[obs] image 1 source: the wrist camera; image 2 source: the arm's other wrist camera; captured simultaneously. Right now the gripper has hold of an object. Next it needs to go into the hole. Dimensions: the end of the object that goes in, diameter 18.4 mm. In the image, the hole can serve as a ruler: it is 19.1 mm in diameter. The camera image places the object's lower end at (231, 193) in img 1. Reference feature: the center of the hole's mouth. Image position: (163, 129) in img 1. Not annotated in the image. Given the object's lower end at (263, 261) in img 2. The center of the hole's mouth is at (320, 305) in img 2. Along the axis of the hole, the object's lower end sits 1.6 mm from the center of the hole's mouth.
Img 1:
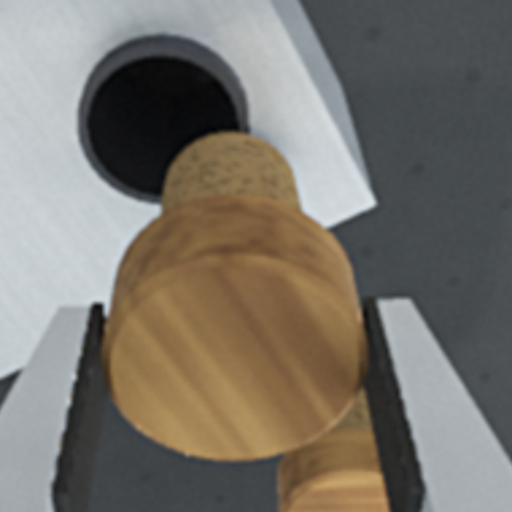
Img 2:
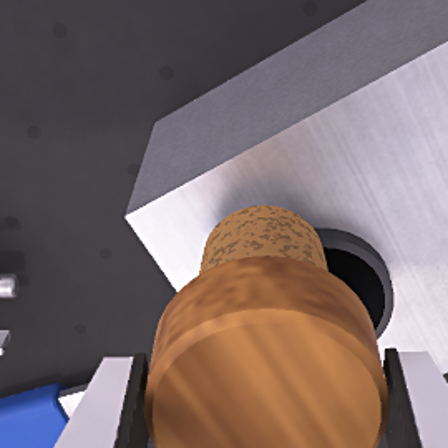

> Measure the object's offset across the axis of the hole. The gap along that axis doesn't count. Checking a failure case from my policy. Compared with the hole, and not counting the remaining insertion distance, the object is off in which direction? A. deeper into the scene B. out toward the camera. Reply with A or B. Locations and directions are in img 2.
B
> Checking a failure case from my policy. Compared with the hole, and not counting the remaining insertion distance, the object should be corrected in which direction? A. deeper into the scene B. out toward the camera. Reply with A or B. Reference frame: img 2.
A
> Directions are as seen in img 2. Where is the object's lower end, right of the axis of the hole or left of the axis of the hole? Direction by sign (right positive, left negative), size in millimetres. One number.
-7.7
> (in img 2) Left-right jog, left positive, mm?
-7.7 mm
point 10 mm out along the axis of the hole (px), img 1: (158, 166)
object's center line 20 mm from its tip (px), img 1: (232, 282)
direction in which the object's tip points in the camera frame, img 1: [0.00, -0.58, 0.81]
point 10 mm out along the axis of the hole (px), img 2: (325, 342)
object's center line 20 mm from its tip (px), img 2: (264, 339)
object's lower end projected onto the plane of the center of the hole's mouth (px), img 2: (263, 256)
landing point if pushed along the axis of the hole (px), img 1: (230, 187)
